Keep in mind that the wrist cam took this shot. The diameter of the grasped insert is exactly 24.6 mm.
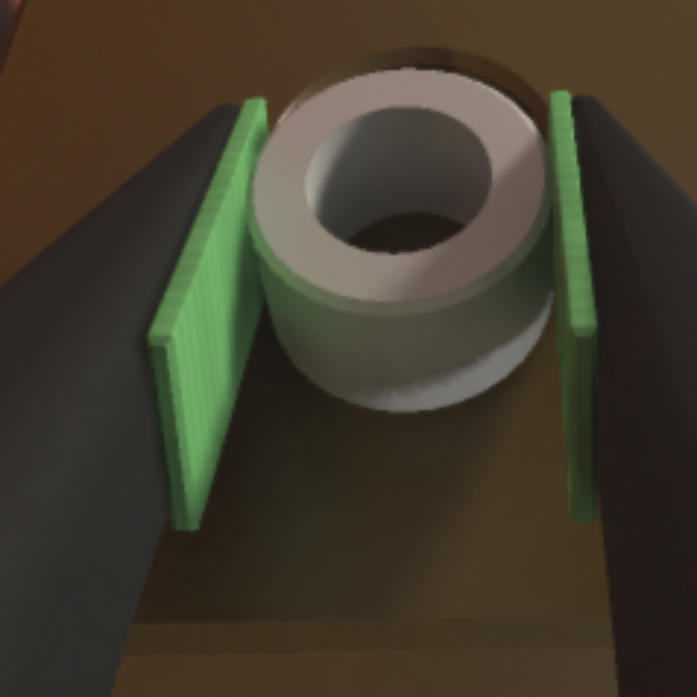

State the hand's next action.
Shift the grasped insert 1 mm to the right and 15 mm away from the viewer. Then push it straight in.
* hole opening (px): [413, 153]
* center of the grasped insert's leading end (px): [412, 281]
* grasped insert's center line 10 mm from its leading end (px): [403, 211]
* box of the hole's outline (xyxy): [277, 55, 548, 267]
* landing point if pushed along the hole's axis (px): [413, 291]
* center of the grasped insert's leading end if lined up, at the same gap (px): [412, 143]
